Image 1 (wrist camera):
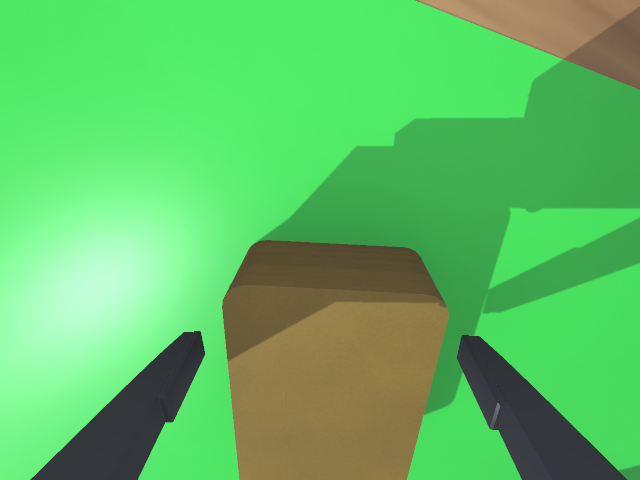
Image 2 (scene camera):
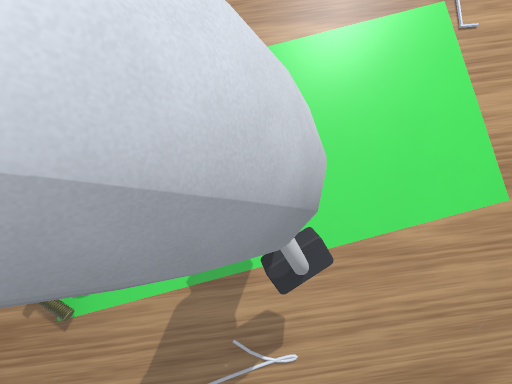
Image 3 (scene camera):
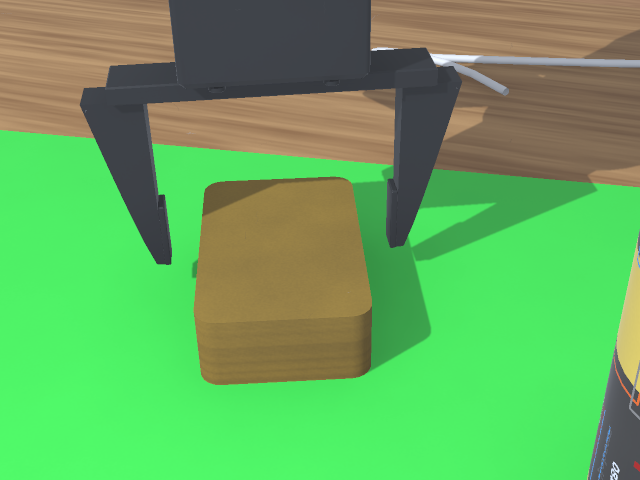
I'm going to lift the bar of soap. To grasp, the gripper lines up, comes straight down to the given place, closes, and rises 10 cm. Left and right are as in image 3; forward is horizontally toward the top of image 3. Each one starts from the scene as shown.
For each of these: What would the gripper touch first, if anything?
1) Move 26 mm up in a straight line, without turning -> Nothing
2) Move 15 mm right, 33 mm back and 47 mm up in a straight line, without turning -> Nothing
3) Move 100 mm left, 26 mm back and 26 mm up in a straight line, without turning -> The bar of soap
